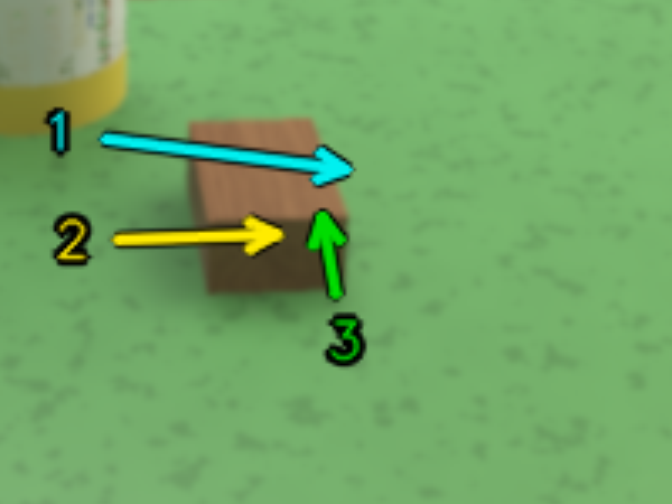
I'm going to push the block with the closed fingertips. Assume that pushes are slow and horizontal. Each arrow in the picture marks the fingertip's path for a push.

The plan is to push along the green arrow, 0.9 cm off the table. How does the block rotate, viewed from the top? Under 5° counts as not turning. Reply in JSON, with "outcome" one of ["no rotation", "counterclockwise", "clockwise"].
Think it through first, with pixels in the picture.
The push goes from (335, 294) to (322, 216).
In the picture, it goes mostly up.
The center of mass is at (262, 201).
The push's line passes right of the center of mass.
Pushing up, right of the center of mass, turns it counterclockwise.
Answer: {"outcome": "counterclockwise"}
